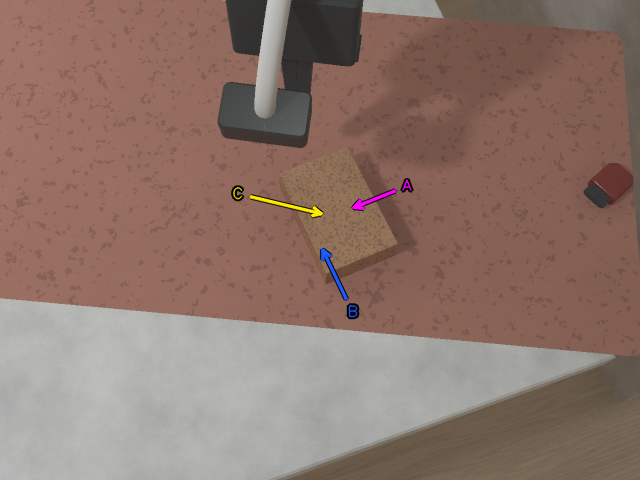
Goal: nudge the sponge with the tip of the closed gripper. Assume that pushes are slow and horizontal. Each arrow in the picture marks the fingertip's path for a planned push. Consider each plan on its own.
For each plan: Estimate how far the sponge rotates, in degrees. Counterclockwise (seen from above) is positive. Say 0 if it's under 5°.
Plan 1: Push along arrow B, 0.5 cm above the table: -18
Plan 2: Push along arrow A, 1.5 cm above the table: 0
